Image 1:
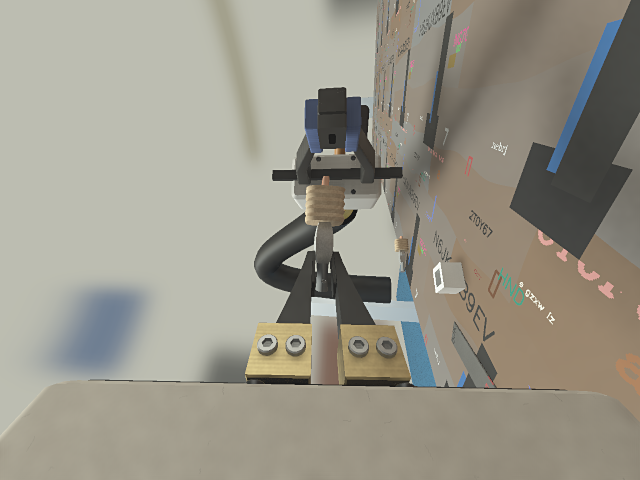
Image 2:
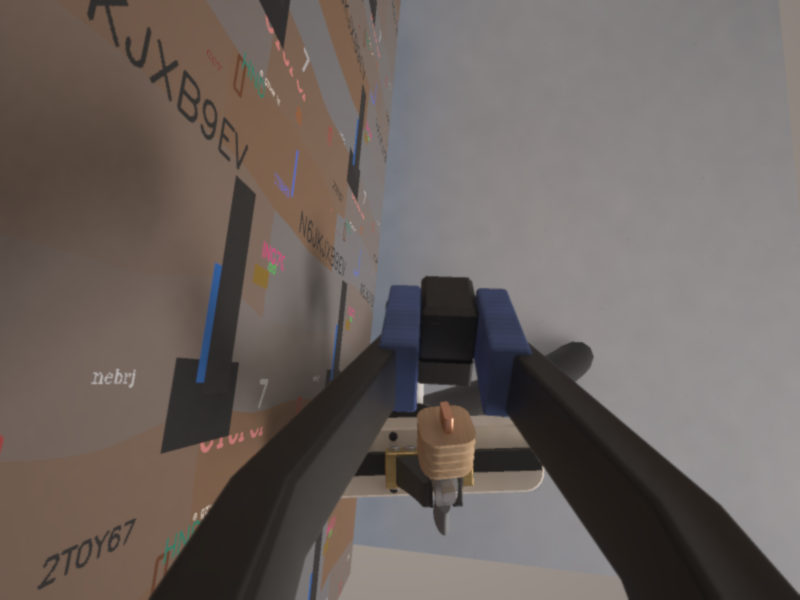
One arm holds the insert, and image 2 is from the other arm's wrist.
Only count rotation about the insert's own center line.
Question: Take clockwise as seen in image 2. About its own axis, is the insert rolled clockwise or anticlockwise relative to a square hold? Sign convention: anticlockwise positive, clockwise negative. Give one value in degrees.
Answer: 3.9
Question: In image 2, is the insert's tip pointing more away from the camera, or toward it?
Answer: toward
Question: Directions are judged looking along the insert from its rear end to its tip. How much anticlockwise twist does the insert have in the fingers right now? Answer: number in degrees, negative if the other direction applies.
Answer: -3.9
